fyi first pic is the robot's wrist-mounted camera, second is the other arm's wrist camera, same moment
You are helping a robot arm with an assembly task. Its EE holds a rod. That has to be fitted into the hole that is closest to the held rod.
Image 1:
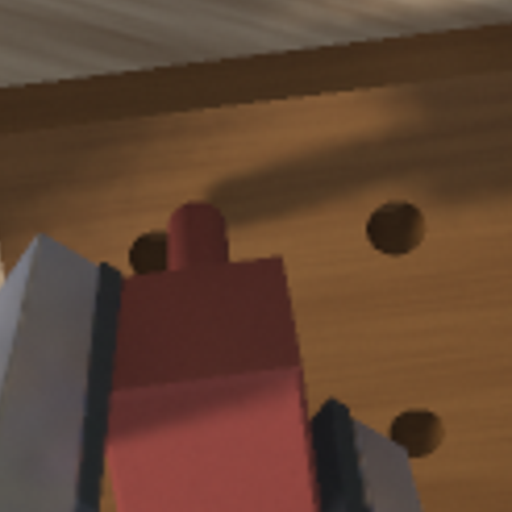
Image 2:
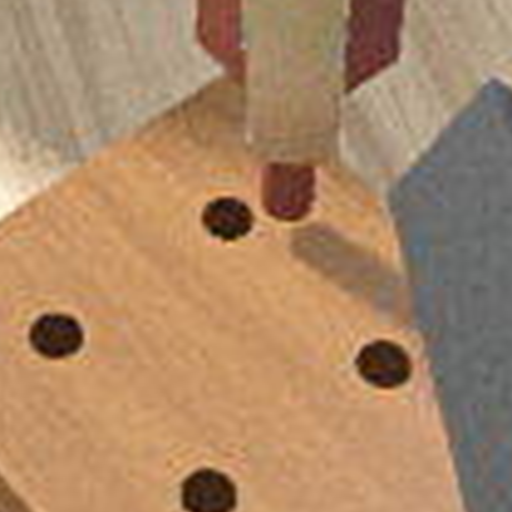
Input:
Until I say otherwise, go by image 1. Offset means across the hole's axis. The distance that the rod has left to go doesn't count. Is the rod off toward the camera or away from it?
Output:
toward
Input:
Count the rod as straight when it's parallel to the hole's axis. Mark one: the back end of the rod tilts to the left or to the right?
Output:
right
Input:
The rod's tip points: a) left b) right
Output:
a
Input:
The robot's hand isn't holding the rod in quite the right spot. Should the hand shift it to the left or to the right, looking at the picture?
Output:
It should shift it to the left.
